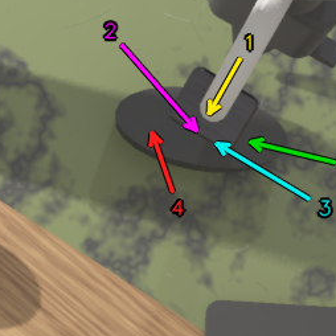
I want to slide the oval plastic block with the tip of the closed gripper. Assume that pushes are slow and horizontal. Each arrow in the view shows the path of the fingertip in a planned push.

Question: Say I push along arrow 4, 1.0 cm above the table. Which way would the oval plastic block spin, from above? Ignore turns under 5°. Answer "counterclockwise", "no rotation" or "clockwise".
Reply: clockwise
